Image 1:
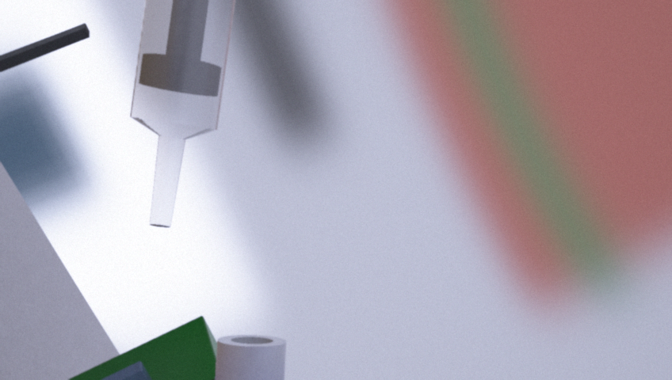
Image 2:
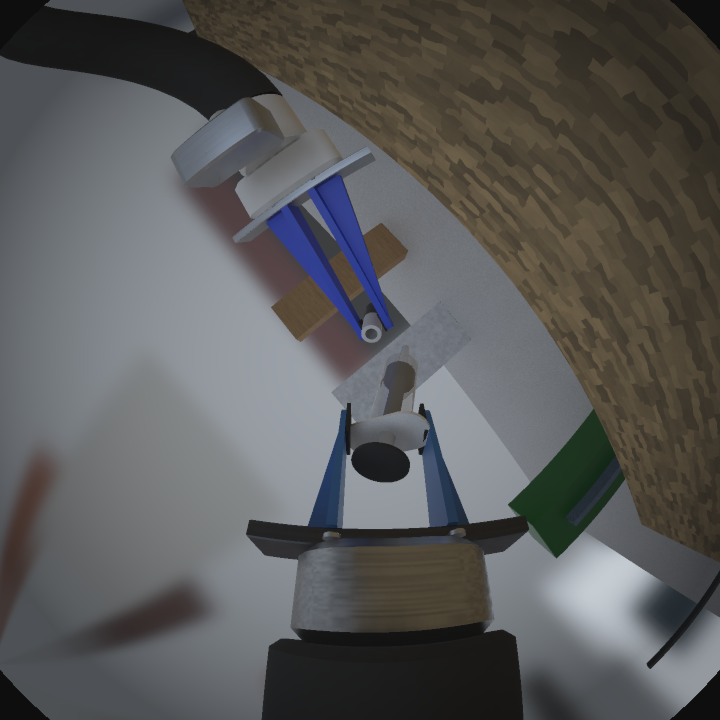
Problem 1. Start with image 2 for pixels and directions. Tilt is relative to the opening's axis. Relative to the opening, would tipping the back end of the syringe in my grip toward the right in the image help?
Yes
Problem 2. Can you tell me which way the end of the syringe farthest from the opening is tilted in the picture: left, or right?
Left
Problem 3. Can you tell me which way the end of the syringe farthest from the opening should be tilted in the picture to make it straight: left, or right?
Right
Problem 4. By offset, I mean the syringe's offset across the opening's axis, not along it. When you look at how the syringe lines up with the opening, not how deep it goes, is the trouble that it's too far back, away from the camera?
No
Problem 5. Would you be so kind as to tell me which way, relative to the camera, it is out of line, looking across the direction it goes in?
Toward the camera
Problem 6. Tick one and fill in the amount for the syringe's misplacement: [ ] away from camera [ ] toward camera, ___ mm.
Toward camera, 3.1 mm
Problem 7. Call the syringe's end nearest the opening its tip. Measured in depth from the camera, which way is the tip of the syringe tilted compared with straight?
Away from the camera
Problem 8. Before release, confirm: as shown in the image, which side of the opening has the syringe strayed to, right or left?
Right
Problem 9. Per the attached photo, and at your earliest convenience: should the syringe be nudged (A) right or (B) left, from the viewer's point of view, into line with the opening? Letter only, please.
B
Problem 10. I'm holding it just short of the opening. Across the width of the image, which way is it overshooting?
To the right.
